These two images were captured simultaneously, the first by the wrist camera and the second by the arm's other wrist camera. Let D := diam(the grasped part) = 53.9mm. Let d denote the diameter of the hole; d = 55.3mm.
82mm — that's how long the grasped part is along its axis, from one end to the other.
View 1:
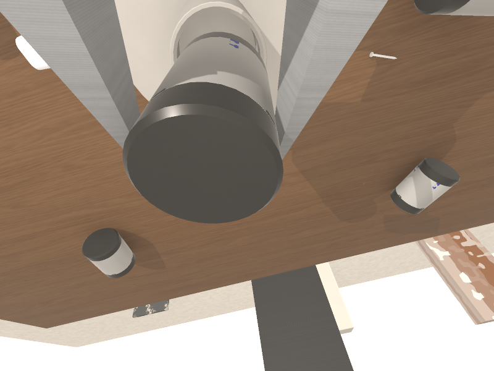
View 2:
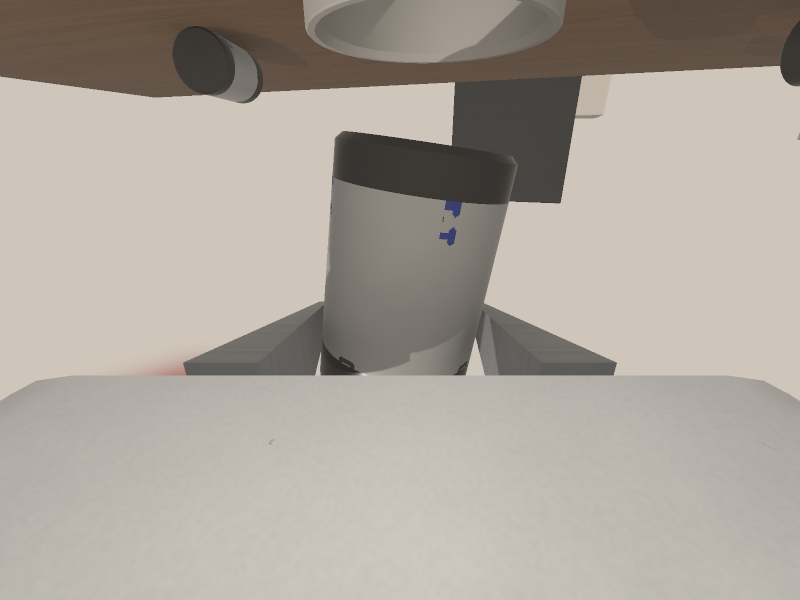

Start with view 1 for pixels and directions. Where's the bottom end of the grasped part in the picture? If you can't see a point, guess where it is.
(222, 84)

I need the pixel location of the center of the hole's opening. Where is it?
(220, 63)

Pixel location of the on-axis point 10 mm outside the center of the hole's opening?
(221, 68)

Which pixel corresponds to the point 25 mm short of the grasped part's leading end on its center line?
(219, 104)

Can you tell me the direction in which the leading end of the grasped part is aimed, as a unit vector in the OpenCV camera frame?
[0.00, -0.72, 0.69]

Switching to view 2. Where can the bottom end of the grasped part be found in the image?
(427, 144)

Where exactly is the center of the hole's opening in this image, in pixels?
(430, 37)

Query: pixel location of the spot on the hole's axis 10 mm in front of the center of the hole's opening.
(429, 81)

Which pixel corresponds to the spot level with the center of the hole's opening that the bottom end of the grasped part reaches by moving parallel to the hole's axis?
(430, 41)

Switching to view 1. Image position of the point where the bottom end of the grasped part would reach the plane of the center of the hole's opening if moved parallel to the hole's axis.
(220, 68)

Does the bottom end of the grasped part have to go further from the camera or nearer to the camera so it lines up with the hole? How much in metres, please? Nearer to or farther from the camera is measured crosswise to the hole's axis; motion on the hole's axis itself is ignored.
0.004 m nearer

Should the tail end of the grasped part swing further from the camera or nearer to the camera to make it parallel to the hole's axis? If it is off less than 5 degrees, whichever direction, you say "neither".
neither

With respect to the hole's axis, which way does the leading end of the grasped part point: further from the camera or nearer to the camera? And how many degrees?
1 degree further

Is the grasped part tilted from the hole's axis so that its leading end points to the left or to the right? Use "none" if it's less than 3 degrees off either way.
right

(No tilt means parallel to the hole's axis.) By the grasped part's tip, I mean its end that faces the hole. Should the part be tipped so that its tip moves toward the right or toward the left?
Its tip should move toward the left.

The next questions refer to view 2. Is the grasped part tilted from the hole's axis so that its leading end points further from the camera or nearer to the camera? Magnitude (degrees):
1 degree further

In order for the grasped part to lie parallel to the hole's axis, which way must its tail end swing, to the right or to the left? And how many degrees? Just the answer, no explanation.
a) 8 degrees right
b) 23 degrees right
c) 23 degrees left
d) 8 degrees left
a

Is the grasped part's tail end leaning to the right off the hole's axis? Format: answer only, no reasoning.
no
